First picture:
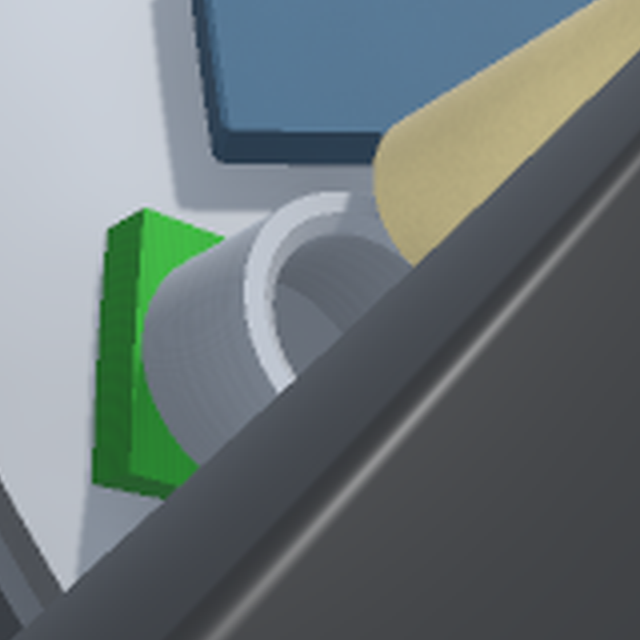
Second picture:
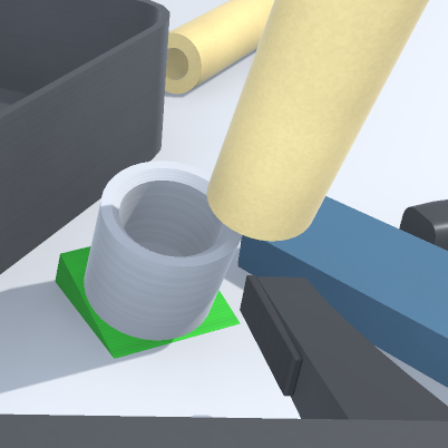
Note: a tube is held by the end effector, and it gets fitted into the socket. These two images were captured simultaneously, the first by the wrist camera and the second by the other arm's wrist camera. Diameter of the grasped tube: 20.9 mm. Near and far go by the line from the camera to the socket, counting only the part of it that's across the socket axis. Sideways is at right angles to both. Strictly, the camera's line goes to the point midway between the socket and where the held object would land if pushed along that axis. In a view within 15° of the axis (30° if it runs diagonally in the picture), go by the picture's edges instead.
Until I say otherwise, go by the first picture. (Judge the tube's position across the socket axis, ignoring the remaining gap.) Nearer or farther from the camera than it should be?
farther
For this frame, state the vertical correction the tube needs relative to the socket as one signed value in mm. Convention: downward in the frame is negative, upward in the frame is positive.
-7 mm
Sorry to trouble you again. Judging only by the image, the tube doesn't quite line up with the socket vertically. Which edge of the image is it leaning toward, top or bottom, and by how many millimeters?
Top, 7 mm
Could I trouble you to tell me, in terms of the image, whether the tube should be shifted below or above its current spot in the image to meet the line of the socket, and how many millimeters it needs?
Below, 7 mm
